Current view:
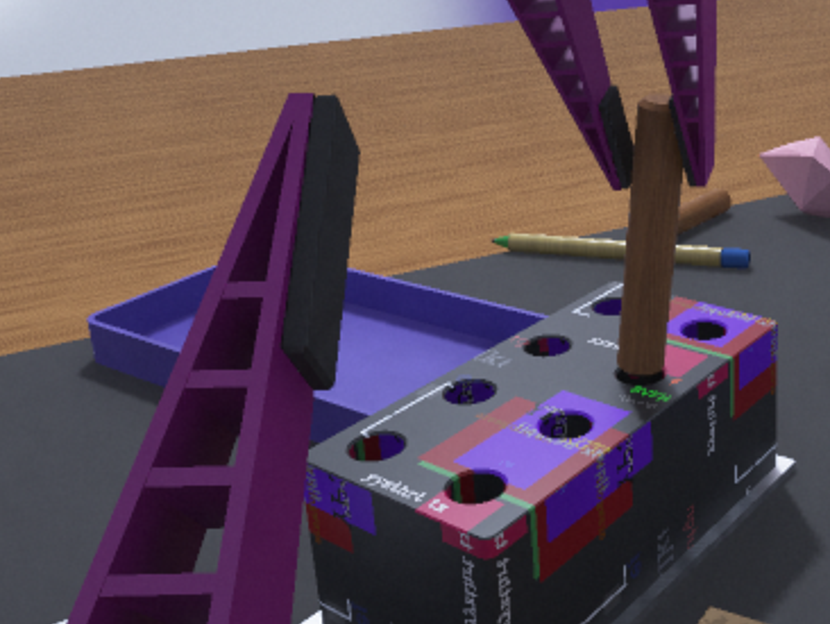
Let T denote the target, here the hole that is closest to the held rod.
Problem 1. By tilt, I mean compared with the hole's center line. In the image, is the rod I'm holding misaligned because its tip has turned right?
No
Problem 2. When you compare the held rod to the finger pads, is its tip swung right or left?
left
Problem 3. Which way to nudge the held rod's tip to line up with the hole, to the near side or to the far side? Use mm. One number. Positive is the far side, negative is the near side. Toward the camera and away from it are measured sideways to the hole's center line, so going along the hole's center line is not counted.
1
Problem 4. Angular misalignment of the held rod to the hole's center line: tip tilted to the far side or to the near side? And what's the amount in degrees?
far side, 2°
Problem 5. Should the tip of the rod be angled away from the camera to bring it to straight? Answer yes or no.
no
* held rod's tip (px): [639, 367]
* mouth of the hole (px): [640, 372]
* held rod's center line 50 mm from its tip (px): [654, 205]
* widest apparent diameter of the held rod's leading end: 36 px
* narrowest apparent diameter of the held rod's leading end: 18 px
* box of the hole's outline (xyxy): [616, 361, 665, 384]
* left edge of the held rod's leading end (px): [621, 366]
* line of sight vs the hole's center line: 63°
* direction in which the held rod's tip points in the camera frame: [-0.08, 0.93, 0.35]
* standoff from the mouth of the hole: 2 mm
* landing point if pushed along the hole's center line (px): [640, 374]
